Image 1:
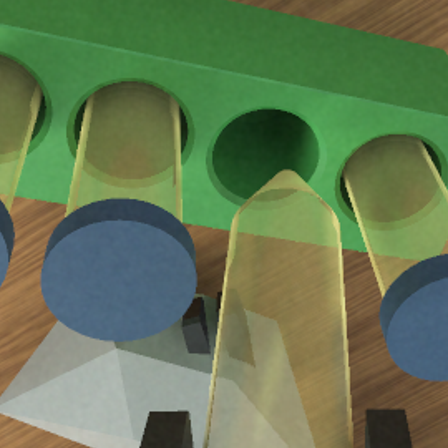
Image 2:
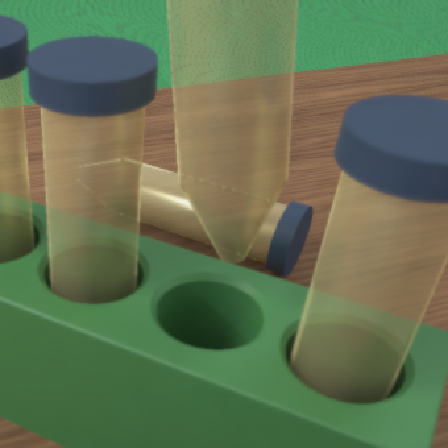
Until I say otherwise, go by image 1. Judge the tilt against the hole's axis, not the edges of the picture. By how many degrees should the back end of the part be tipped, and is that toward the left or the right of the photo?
7.9°, toward the right.
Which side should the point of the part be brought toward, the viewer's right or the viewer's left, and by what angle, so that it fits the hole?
The viewer's left, 7.9°
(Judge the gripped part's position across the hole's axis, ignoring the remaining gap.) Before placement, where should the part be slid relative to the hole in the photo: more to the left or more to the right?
It should be slid more to the left.
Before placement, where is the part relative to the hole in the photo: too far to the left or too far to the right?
It's too far to the right.
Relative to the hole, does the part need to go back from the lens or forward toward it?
Back from the lens, 2.1 mm.
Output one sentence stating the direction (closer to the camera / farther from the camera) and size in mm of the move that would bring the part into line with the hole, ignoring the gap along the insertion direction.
Move it 2.1 mm farther from the camera.
